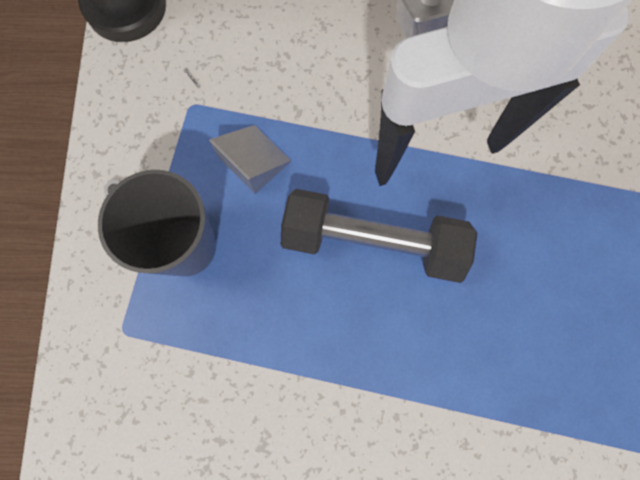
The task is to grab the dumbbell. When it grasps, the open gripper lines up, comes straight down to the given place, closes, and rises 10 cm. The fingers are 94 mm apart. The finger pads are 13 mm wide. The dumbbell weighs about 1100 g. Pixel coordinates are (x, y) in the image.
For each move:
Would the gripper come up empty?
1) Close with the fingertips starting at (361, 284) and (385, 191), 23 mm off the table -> No.
